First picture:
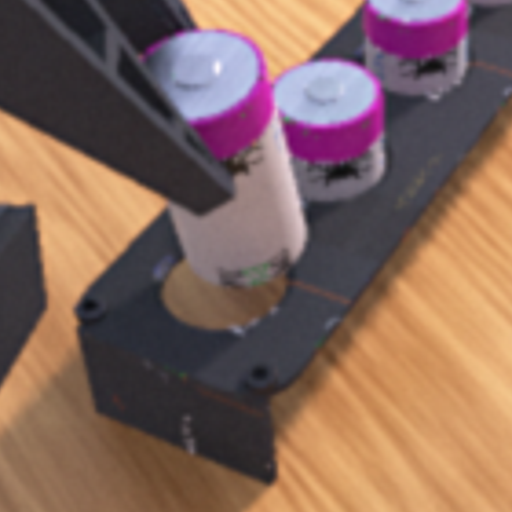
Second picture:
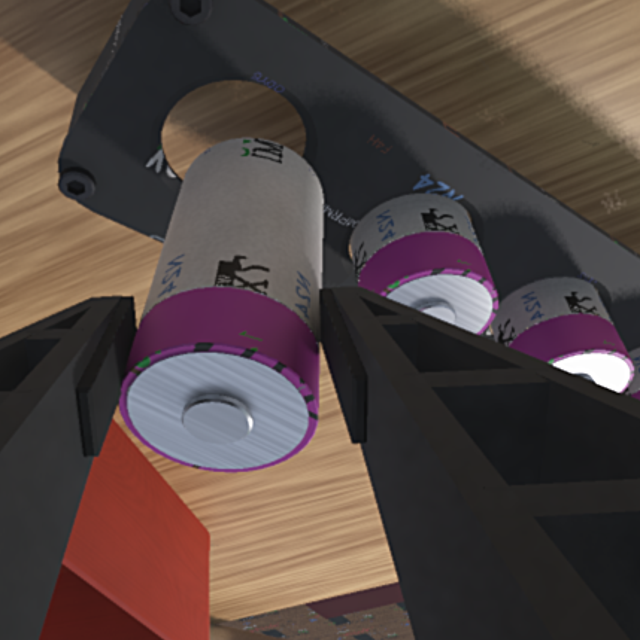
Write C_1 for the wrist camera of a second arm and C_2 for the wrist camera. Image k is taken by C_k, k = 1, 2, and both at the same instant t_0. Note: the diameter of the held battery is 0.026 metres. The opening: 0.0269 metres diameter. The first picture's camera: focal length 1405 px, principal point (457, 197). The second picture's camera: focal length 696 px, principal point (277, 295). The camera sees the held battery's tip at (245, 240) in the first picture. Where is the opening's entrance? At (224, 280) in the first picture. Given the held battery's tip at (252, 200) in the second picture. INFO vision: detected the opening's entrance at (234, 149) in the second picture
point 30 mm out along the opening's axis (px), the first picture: (209, 174)
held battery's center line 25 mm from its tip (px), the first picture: (222, 162)
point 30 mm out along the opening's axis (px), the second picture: (237, 262)
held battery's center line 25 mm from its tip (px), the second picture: (238, 289)
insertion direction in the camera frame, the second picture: [-0.06, -0.73, 0.68]
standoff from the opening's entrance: 8 mm
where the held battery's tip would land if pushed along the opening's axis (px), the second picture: (250, 173)
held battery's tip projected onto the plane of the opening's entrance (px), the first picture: (249, 268)
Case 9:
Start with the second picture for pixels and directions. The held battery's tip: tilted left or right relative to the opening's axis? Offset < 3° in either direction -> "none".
right
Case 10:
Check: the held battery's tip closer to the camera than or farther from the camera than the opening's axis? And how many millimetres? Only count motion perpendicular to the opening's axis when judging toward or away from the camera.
6 mm farther
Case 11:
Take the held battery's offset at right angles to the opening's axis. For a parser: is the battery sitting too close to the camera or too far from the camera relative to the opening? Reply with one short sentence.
It is too far from the camera.
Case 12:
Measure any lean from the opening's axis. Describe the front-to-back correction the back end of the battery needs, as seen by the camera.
Leaning away from the camera
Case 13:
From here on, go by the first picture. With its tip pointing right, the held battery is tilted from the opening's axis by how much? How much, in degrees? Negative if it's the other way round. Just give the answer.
6
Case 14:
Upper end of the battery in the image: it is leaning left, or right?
left
